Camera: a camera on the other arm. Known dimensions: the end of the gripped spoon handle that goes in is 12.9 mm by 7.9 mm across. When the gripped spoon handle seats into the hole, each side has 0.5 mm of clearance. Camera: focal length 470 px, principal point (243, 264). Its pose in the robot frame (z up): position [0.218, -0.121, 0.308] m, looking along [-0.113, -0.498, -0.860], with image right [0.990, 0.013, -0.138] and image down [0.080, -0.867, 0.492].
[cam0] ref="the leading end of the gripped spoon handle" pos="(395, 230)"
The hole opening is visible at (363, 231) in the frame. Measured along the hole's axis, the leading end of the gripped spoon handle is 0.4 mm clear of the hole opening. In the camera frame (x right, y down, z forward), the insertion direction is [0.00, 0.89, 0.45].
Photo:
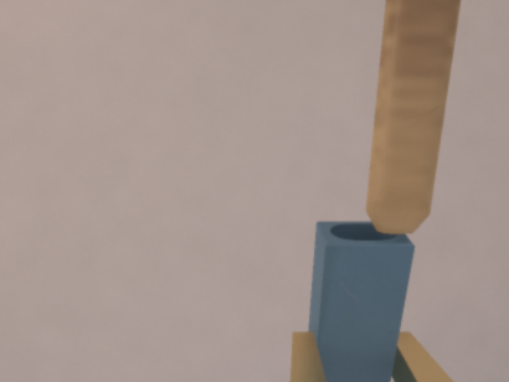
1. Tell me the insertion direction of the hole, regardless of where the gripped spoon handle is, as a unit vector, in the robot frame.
[0.02, -1.00, 0.05]
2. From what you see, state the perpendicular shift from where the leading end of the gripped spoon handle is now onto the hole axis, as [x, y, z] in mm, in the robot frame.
[-6.6, -0.1, 0.6]
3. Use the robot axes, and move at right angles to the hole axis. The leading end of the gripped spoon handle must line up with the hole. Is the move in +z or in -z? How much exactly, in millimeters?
+z, 0.6 mm
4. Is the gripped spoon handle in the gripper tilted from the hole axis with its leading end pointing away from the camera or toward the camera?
toward
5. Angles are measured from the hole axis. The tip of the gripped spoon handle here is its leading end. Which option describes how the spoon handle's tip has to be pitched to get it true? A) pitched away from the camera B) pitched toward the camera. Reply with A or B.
A
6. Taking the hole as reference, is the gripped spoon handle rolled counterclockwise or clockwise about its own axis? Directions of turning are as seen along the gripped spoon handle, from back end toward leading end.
clockwise
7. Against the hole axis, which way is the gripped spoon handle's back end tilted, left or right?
left
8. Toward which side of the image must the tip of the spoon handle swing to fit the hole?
Left
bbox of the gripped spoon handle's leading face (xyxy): [376, 227, 414, 234]
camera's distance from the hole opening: 10.2 cm
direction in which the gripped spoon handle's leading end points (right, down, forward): [0.00, 0.94, 0.35]
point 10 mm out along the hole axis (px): (368, 186)
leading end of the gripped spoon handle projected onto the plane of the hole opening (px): (394, 232)
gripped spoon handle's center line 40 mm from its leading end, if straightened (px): (429, 14)
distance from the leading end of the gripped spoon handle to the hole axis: 6.6 mm
